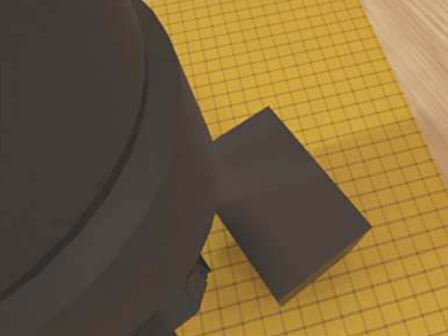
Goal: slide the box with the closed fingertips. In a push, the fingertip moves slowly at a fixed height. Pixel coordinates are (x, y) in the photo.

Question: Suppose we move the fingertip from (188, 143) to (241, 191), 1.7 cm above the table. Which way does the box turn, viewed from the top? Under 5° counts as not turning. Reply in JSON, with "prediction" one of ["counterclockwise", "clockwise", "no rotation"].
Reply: {"prediction": "no rotation"}
